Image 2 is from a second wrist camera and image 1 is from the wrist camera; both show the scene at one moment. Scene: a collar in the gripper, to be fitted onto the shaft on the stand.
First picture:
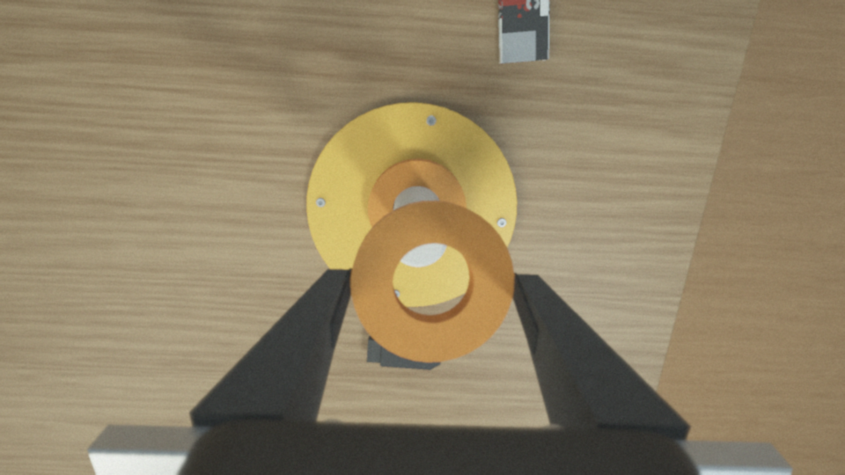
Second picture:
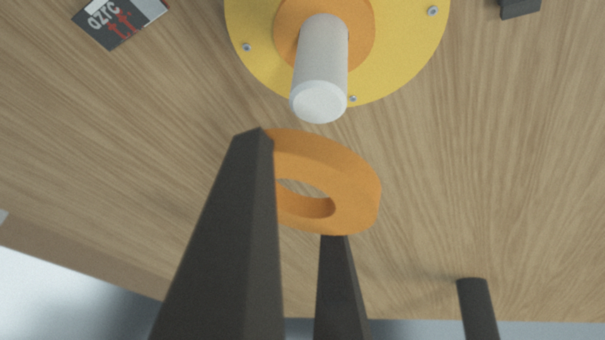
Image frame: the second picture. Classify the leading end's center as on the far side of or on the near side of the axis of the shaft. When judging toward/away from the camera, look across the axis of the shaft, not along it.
near side
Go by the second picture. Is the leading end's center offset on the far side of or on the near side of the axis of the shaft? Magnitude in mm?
near side, 3.2 mm
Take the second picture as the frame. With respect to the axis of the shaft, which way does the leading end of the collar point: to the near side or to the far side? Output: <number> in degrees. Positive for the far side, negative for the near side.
-2
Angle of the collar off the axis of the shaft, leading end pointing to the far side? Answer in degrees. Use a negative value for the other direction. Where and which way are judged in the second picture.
-2
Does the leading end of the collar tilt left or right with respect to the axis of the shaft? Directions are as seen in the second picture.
right
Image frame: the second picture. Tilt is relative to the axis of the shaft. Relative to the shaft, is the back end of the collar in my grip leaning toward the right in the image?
No
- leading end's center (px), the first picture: [431, 277]
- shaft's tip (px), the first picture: [418, 241]
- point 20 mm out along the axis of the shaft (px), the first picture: [418, 258]
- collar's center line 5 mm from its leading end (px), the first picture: [432, 281]
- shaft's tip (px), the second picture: [317, 106]
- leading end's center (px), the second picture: [305, 178]
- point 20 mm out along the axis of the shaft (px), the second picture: [314, 143]
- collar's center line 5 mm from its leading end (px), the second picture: [301, 190]
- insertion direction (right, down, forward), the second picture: [0.09, -0.82, 0.56]
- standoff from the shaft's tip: 38.3 mm
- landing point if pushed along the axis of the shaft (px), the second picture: [313, 100]
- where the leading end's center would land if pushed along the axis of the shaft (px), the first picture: [427, 240]
